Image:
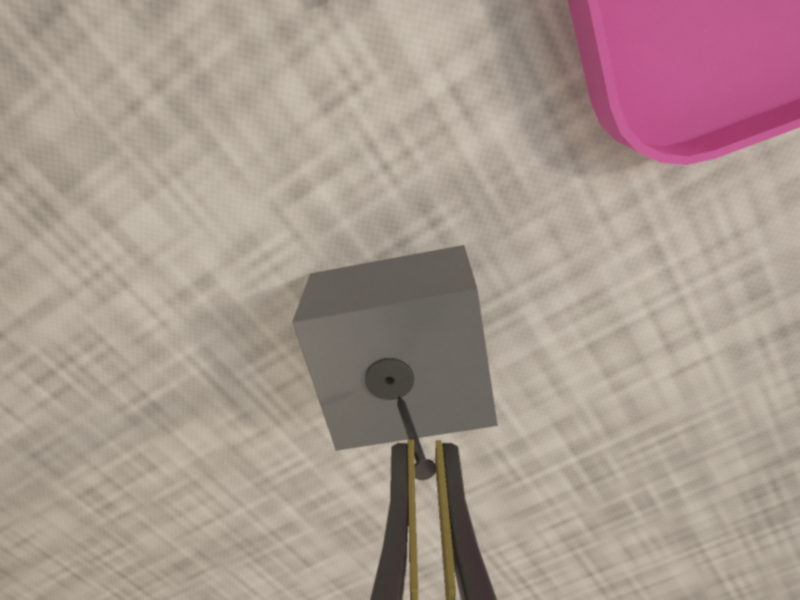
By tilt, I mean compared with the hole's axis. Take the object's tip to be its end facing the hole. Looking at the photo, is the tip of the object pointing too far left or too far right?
It's pointing too far left.

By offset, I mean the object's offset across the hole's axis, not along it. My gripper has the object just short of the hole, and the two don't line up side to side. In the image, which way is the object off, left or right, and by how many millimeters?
Right, 2.8 mm

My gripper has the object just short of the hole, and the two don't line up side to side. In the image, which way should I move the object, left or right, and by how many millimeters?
Left, 2.8 mm

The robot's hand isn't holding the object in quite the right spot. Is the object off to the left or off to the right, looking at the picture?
It's off to the right.

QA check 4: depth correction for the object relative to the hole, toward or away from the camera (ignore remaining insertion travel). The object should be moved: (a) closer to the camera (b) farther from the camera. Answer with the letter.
b
